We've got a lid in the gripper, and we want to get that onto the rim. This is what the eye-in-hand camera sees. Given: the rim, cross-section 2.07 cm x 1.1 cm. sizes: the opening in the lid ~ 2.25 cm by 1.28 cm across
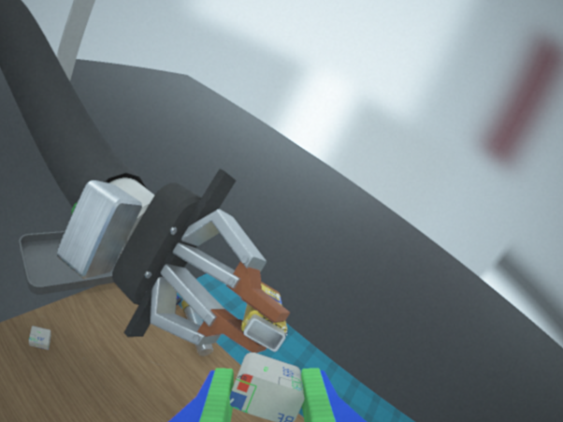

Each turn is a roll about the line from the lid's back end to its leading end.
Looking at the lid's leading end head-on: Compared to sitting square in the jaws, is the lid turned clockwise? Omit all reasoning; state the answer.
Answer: no

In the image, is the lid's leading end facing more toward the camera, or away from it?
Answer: away
